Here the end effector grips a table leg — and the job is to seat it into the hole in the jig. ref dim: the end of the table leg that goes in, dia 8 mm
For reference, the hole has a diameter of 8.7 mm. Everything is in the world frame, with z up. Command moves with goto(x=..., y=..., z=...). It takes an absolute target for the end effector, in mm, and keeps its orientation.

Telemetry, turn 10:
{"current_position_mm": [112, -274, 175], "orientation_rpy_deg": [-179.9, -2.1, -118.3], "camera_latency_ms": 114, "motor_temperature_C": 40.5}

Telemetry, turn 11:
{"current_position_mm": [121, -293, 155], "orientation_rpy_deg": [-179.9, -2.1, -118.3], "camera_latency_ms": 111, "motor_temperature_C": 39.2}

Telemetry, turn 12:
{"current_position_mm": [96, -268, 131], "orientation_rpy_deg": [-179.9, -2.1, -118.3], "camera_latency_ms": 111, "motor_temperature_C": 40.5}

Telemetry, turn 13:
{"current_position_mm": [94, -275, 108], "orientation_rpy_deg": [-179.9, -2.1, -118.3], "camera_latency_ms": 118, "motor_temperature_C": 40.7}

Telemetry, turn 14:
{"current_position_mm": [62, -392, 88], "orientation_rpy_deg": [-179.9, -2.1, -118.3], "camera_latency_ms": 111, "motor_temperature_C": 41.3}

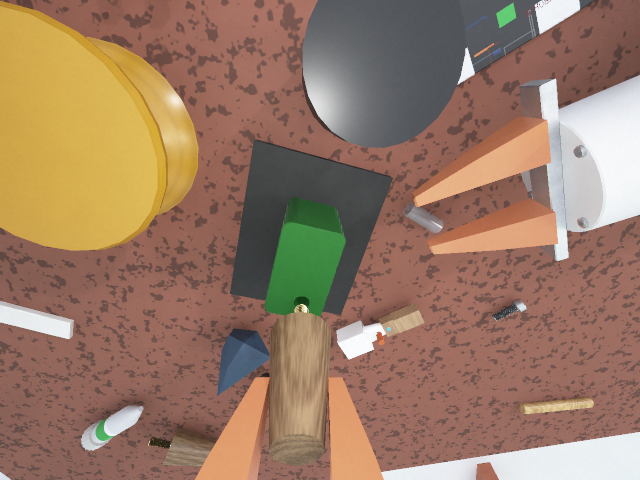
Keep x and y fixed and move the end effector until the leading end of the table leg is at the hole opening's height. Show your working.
Now at [62, -392, 88]
Move by [0, 0, -3]
x: 62 + 0 = 62
y: -392 + 0 = -392
z: 88 - 3 = 85
=> goto(x=62, y=-392, z=85)
